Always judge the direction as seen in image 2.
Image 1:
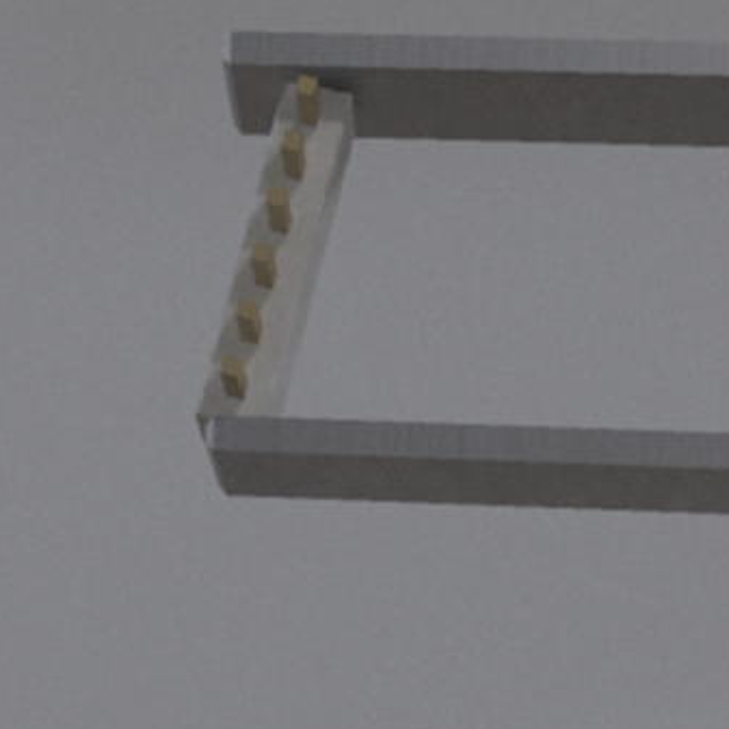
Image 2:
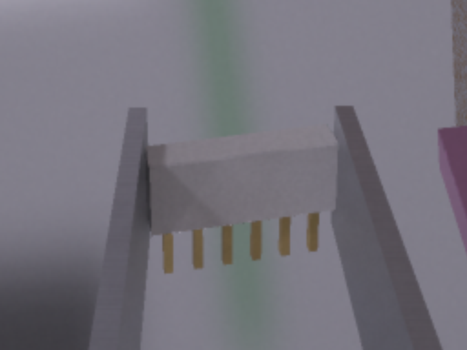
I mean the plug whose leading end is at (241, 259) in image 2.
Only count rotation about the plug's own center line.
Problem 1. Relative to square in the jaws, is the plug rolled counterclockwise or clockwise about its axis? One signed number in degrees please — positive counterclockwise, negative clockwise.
12

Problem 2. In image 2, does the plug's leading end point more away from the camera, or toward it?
away

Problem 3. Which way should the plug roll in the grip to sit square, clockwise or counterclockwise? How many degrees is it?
clockwise, 12 degrees
